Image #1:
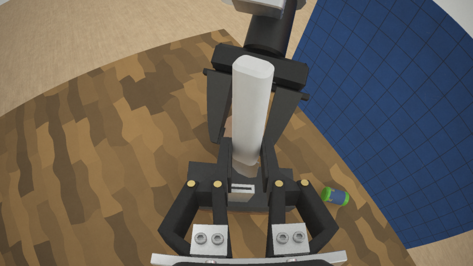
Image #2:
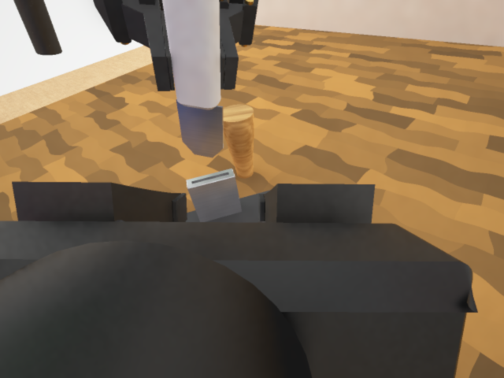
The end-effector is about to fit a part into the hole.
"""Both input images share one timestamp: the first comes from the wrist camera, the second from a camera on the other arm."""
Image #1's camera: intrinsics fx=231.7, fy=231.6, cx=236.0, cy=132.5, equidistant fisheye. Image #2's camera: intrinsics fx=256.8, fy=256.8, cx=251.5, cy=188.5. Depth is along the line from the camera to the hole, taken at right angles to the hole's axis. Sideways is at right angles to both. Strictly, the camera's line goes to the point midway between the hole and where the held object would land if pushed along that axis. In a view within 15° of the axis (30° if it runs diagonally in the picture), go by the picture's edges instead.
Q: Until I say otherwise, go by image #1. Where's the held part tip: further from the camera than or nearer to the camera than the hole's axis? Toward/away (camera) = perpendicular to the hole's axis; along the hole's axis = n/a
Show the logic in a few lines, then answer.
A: Image #1: bottom at (243, 175), hole at (239, 188)
Image #2: bottom at (203, 155), hole at (210, 177)
Let g be the gap along the axis, d the offset away from image #1's camera, and s the offset to the right in image #1
s ≈ -2.4 mm
In image #1 it looks 11.9 mm out along the axis: 0.36 g + 0.93 d + 0.01 s = 11.9
In image #2 it looks 13.1 mm out along the axis: 0.77 g - 0.56 d + 0.31 s = 13.1
Solving: g = 21.3 mm, d = 4.6 mm
Answer: Further

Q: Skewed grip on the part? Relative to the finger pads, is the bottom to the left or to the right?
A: Left

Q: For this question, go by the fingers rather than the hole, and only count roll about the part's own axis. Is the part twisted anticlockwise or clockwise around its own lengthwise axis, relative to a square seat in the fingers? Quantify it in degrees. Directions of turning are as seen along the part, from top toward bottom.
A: Clockwise, 27 deg

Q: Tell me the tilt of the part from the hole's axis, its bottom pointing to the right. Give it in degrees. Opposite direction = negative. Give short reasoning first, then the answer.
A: Bottom at (243, 175)
50 mm back along its center line: (246, 144)
If it were straight, that would be at (257, 149)
The difference has a component of 12.3 px to the left
At about 1.42 px/mm, that's 12.3 / 1.42 = 8.7 mm
Its top leans asin(8.7 / 50) = 10° that way, so its bottom points to the right
Answer: 10

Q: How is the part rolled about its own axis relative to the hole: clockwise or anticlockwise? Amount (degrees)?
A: Clockwise, 27 deg

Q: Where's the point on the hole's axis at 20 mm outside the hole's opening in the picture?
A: (243, 181)

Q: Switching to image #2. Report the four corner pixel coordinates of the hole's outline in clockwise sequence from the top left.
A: (191, 181), (228, 172), (229, 174), (191, 184)

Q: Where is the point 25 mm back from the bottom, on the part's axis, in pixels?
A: (200, 116)

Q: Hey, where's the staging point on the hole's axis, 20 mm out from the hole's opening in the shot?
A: (203, 152)

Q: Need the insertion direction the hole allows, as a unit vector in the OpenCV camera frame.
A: [0.10, 0.71, 0.70]

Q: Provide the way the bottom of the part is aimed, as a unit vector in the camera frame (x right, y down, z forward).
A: [-0.07, 0.69, 0.72]

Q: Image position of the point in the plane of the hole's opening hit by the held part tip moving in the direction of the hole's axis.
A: (211, 183)

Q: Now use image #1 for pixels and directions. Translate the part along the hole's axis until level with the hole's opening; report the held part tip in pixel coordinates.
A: (239, 183)
